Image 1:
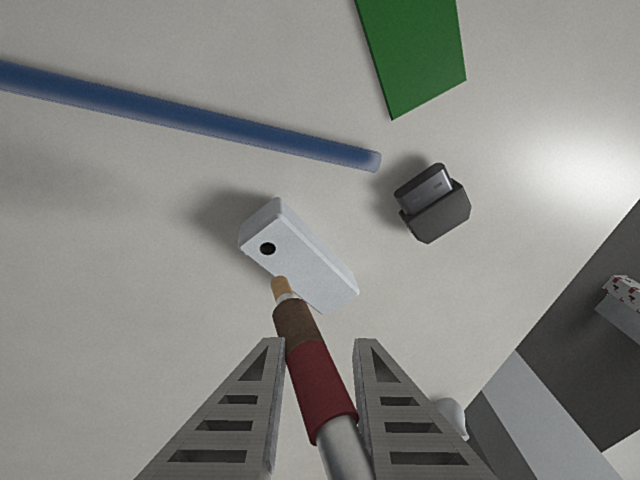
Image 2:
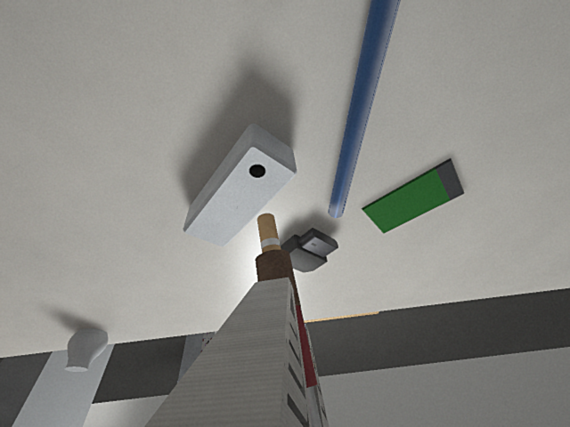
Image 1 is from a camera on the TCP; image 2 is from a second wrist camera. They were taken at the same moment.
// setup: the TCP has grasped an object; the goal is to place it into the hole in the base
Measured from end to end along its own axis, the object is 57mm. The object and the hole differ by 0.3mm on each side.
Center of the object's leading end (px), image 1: (278, 282)
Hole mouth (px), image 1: (267, 248)
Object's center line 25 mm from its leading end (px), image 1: (301, 342)
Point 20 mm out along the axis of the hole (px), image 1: (267, 283)
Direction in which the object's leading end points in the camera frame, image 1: [-0.35, -0.46, 0.81]
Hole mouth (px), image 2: (257, 171)
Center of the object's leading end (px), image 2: (265, 217)
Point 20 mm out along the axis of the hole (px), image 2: (257, 207)
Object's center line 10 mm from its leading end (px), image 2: (270, 245)
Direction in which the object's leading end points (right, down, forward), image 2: [-0.19, -0.81, 0.56]
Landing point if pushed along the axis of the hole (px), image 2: (264, 178)
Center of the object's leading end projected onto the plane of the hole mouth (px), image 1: (277, 244)

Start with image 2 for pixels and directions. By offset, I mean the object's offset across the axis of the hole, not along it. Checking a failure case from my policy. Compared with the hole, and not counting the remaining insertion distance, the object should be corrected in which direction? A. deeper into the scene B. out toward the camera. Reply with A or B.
B

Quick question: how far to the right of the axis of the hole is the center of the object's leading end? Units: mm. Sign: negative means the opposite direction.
3

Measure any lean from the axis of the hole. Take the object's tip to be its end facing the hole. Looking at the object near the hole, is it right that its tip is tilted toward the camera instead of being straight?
Yes

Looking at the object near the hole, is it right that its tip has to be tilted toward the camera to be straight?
No

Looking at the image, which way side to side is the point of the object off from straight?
Left

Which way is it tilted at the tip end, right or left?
left

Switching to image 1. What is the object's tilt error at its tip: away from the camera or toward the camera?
The tip is off by 5° away from the camera.

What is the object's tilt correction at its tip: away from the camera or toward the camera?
The tip needs 5° toward the camera.

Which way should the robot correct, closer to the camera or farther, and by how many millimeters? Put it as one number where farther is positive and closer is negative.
+2 mm
